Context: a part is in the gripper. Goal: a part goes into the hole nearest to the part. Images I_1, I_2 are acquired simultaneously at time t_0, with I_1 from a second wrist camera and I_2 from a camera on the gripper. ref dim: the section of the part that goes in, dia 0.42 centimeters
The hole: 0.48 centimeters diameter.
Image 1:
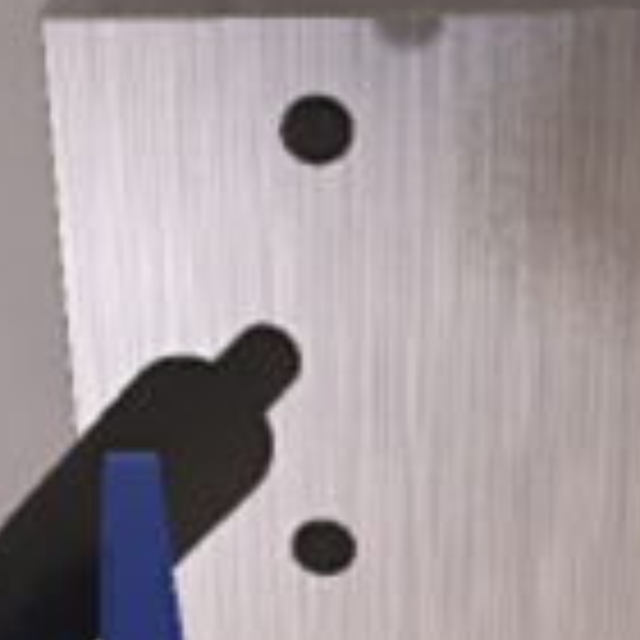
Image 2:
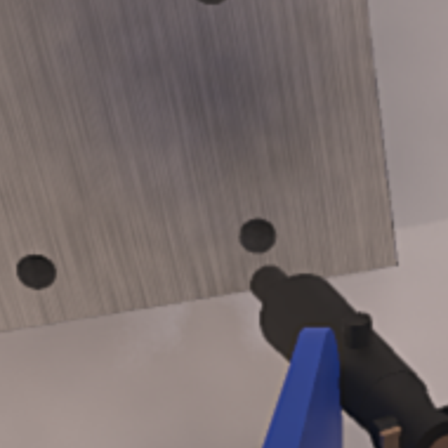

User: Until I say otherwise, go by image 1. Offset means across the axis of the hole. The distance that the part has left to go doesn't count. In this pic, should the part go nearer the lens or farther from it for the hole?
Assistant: Nearer

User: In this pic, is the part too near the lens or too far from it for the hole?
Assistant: Too far

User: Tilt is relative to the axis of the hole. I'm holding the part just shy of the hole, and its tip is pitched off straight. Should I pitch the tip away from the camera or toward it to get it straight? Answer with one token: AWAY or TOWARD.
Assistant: AWAY

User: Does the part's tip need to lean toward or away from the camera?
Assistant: It needs to lean away from the camera.

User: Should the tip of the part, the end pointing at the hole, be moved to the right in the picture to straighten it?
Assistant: No

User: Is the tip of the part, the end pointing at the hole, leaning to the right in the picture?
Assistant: Yes

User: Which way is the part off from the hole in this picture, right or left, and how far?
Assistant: Right, 1.3 mm
